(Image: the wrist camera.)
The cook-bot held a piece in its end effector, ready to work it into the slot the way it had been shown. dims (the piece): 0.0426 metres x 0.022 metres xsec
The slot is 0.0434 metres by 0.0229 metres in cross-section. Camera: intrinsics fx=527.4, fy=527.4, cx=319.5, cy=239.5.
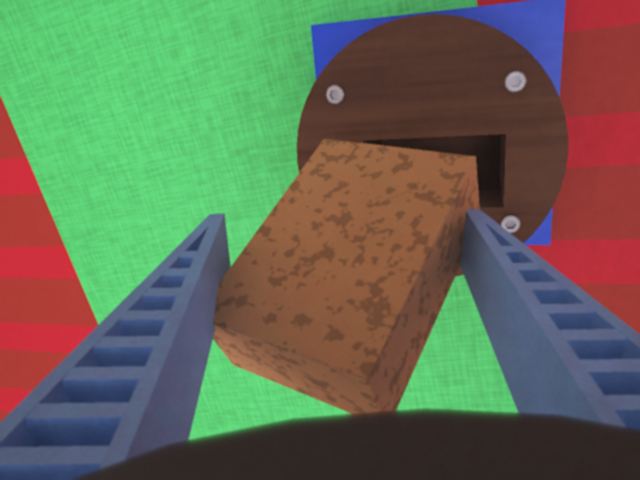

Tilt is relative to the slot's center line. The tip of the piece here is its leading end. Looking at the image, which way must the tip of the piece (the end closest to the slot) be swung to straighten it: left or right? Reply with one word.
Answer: left
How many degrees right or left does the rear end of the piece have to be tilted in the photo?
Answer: 14° right.
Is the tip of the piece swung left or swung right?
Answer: It's swung right.
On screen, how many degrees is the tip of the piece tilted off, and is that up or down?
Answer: 29°, up
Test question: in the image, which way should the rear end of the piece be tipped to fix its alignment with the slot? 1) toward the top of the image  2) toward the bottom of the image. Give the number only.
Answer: 1
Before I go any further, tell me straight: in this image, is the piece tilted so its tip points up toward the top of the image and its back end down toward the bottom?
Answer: Yes
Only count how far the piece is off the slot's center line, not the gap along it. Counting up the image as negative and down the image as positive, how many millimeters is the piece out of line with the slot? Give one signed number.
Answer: -4.8 mm
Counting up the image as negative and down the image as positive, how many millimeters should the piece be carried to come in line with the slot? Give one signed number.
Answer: +4.8 mm
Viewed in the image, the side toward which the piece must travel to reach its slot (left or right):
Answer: Right
